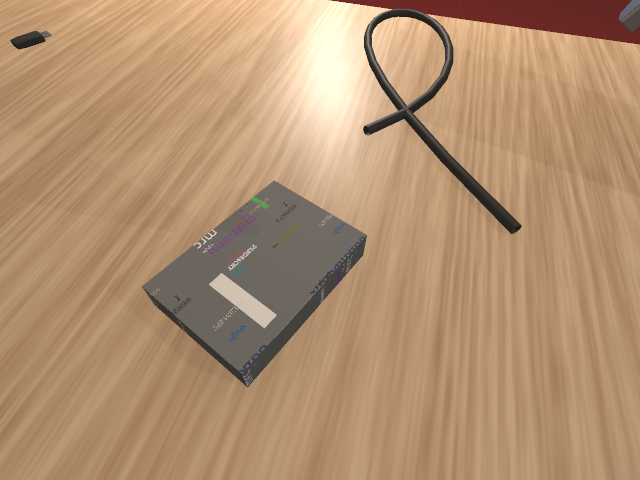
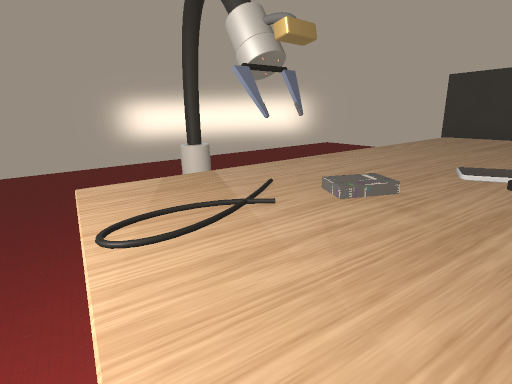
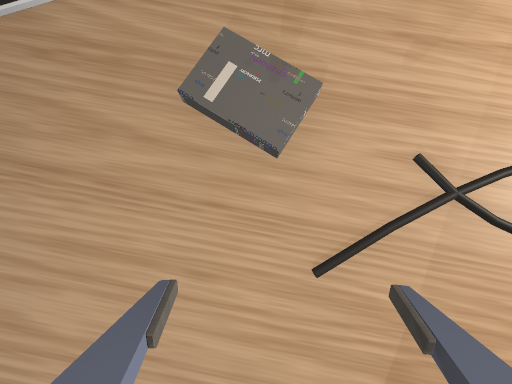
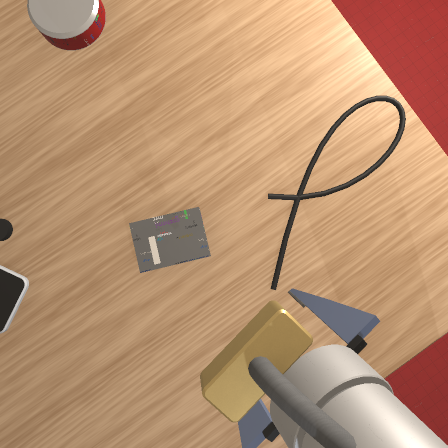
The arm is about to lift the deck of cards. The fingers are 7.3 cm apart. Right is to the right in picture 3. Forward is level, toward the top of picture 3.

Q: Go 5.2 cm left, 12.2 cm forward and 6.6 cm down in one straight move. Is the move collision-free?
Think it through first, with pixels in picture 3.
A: Path of the gripper's tip: (283, 287) to (189, 73)
Height above the table: 10.4 cm to 3.8 cm
Nothing is in the way.
Answer: Yes.
